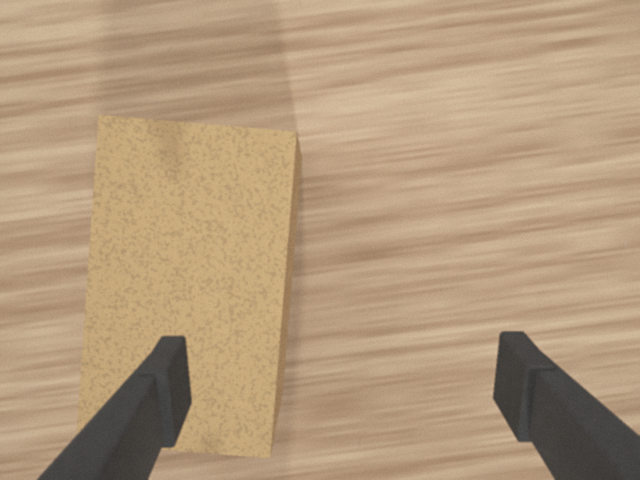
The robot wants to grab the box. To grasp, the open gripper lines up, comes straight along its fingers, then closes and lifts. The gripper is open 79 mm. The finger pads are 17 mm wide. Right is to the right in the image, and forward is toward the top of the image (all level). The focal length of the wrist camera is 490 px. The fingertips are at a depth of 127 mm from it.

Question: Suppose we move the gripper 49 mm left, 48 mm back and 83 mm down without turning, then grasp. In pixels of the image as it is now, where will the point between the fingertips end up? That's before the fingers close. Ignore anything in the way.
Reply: (218, 422)

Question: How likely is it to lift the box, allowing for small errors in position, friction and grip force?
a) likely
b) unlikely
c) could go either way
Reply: c
